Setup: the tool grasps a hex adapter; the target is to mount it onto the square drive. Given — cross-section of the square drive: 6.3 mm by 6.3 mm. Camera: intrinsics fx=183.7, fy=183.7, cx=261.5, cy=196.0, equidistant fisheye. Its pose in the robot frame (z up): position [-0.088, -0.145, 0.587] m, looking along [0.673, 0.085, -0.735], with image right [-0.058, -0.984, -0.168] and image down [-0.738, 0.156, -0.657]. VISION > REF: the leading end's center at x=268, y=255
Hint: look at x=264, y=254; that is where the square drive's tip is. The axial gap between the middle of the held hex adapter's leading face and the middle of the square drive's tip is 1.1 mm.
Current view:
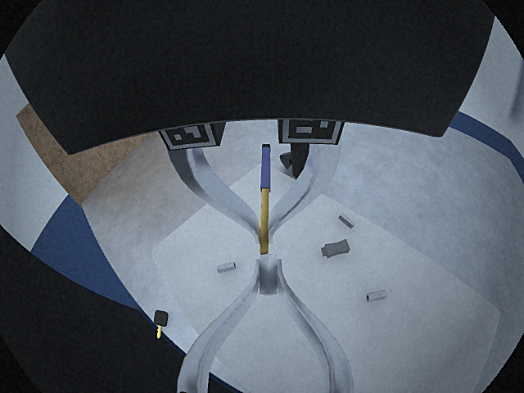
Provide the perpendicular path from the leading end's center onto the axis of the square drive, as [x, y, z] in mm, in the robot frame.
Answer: [0.3, 3.1, 0.4]
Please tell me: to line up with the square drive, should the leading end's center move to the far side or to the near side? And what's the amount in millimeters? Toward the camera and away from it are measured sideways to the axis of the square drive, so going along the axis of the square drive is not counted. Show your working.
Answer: Leading end at x=268, y=255, square drive at x=264, y=254
Gap along the axis ≈ 1.1 mm
Pushed straight on, it lands at x=268, y=254
Its miss has a component of 0.0 px to the near side
Scale that way ≈ 0.47 px/mm
Offset = 0.0 / 0.47 = 0.0 mm
Answer: 0.0 mm
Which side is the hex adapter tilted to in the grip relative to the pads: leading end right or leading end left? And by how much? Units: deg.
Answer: 0°
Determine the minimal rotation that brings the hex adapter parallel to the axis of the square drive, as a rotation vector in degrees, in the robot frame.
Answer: [0, 5, 0]
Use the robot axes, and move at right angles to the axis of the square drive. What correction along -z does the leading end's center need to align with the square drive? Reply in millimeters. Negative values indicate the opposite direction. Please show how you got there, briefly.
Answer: Move right ≈ -3.1 mm, along [-0.09, -0.98, -0.15]
Move to the far side ≈ 0.0 mm, along [0.07, 0.15, -0.99]
z: -3.1 × -0.15 + 0.0 × -0.99 = 0.5 mm
Answer: -0.5
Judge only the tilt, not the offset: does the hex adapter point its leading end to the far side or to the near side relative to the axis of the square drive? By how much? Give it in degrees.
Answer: Near side, 5°
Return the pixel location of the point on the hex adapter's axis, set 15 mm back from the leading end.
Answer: x=268, y=276
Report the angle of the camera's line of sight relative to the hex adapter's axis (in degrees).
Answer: 75°
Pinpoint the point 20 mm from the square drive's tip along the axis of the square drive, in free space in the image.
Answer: x=263, y=281
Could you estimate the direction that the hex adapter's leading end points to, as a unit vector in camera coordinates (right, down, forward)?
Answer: [0.02, -0.84, 0.55]
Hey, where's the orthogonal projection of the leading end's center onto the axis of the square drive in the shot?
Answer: x=264, y=255
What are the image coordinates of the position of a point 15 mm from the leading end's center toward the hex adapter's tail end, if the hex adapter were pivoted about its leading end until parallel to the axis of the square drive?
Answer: x=268, y=276
